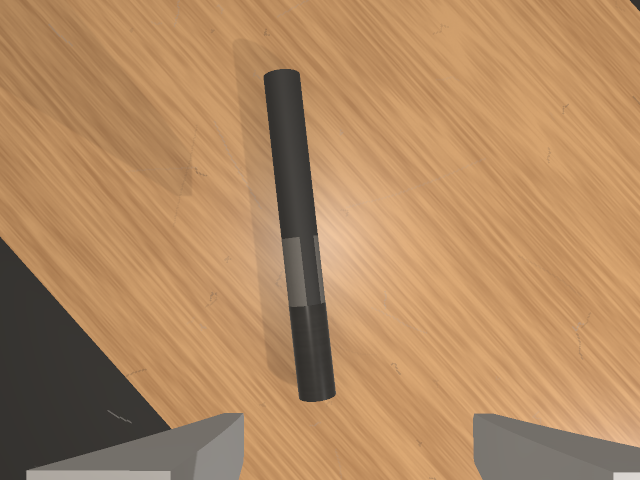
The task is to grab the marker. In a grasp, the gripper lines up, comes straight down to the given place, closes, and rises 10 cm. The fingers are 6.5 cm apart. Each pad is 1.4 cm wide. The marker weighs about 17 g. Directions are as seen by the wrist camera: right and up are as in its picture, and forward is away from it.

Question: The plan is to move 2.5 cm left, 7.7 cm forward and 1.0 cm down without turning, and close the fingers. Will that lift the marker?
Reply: Yes

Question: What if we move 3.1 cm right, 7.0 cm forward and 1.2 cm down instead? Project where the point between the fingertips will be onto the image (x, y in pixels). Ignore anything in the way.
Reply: [418, 398]
